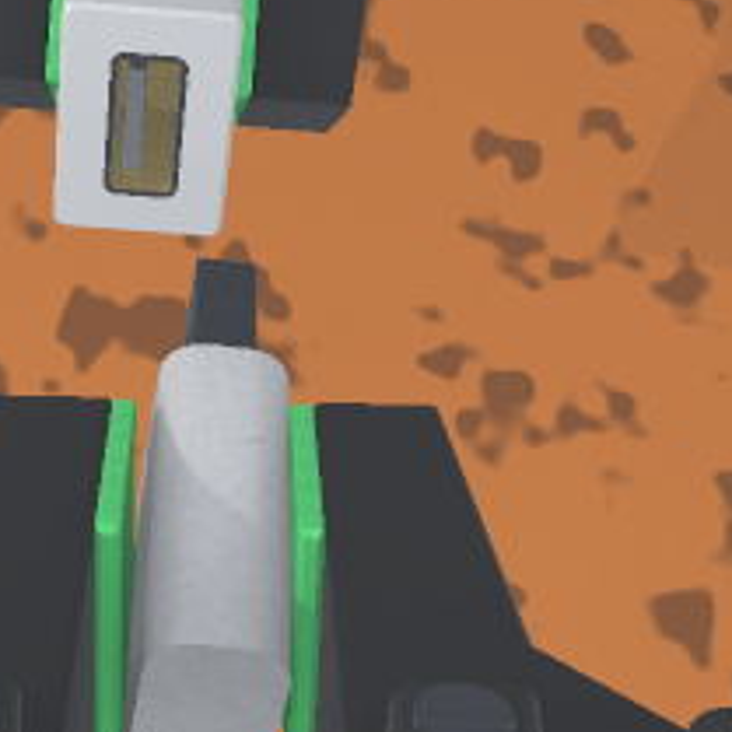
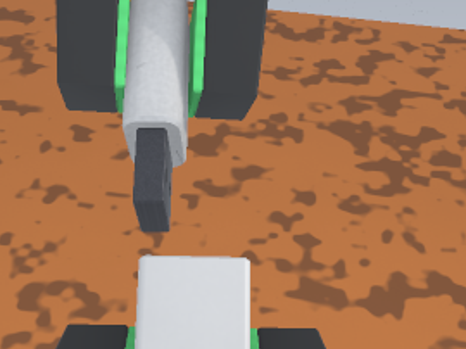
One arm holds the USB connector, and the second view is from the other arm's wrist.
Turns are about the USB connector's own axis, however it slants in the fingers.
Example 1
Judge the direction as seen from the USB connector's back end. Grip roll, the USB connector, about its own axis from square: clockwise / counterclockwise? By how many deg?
clockwise, 7°
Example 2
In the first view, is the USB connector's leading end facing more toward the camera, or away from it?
away
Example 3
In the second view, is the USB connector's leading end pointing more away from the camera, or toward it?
toward
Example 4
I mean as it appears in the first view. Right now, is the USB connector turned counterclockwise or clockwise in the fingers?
clockwise
